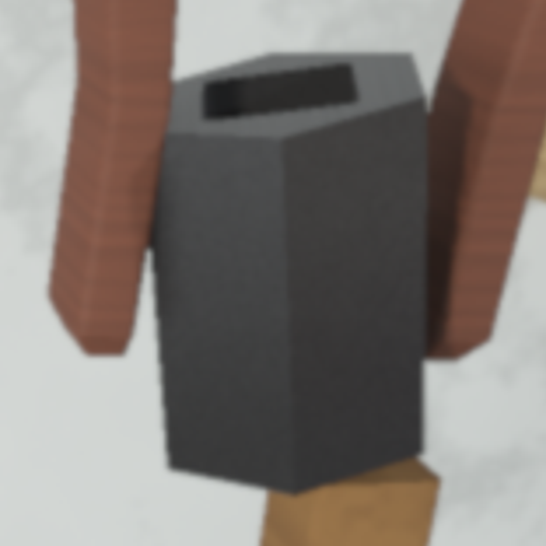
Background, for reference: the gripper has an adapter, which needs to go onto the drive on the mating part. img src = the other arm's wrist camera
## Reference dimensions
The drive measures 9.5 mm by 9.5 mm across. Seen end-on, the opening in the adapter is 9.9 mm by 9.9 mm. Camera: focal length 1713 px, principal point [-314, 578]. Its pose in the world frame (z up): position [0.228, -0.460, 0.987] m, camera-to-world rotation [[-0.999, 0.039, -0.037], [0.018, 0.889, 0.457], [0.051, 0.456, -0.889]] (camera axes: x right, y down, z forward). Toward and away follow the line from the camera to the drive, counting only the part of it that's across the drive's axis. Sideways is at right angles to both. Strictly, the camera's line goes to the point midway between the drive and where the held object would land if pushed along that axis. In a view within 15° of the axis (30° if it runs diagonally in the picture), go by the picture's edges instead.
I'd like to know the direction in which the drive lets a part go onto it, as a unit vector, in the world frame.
[0.00, 1.00, 0.01]

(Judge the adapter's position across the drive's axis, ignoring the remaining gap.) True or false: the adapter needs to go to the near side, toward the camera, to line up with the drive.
False

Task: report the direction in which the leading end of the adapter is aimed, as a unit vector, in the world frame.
[-0.19, 0.98, -0.02]

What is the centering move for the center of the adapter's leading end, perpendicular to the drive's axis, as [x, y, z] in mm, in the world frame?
[-5.3, 0.0, 0.0]

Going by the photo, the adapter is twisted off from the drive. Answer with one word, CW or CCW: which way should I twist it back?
CCW

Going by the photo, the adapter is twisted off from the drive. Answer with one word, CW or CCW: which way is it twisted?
CW

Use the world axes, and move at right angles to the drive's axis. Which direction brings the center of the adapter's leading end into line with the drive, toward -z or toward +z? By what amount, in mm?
0.0 mm

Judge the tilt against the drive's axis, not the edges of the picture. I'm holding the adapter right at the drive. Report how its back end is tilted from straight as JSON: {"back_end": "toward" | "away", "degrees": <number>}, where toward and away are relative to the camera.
{"back_end": "toward", "degrees": 6.3}

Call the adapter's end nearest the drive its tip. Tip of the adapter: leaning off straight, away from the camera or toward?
Away

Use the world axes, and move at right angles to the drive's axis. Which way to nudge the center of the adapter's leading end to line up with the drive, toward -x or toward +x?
-x

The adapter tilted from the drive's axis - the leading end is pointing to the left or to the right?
right

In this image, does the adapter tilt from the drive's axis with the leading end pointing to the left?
no
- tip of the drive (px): [355, 458]
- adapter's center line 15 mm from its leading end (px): [283, 244]
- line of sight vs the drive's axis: 68.6°
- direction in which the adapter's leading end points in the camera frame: [0.20, 0.86, 0.48]
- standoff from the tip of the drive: 2.3 mm
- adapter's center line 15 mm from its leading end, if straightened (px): [320, 237]
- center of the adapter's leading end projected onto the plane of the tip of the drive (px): [286, 461]
